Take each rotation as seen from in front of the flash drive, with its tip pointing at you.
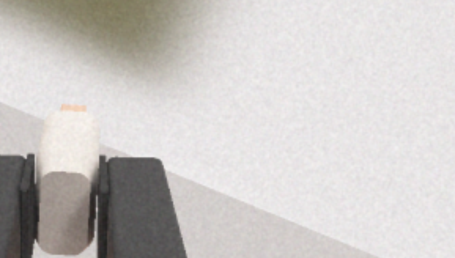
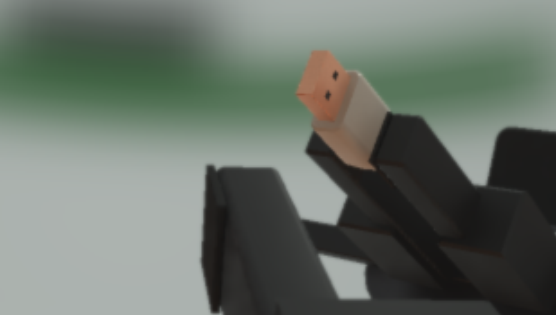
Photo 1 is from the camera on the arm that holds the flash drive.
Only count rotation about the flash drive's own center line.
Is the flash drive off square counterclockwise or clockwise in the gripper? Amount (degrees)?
2° counterclockwise
